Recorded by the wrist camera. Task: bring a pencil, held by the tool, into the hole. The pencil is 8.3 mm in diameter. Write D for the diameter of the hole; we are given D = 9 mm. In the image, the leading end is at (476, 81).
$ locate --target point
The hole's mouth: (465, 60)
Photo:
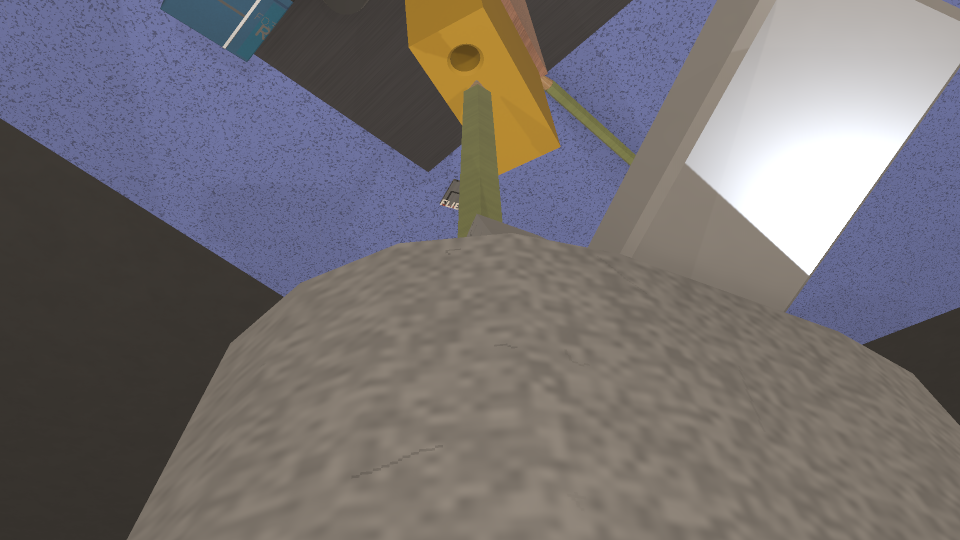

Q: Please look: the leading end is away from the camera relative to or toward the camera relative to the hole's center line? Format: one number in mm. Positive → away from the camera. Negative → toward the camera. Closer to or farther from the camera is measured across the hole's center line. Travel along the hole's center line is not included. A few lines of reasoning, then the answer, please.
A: Leading end at (476, 81), hole at (465, 60)
Gap along the axis ≈ 10.4 mm
Pushed straight in, it lands at (472, 61)
Its miss has a component of 2.5 px away from the camera
Scale that way ≈ 2.94 px/mm
Offset = 2.5 / 2.94 = 0.9 mm
Answer: 0.9
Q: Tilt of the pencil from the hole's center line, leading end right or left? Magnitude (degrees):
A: right, 3 degrees
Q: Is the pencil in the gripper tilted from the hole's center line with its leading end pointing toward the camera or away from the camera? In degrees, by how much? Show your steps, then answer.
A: Leading end at (476, 81)
50 mm back along its center line: (477, 137)
If it were straight, that would be at (499, 201)
The difference has a component of 57.4 px toward the camera
At about 3.24 px/mm, that's 57.4 / 3.24 = 17.7 mm
Its tail end leans asin(17.7 / 50) = 21° that way, so its leading end points away from the camera
Answer: away, 21 degrees
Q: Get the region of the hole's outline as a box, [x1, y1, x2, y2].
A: [450, 46, 480, 73]
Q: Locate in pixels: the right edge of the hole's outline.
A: (480, 57)
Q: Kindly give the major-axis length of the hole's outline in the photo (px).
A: 30 px
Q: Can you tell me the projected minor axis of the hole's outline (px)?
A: 26 px
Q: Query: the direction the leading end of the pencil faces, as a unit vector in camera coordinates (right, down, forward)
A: [-0.01, -0.48, 0.88]
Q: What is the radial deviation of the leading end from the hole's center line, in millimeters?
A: 2.3 mm
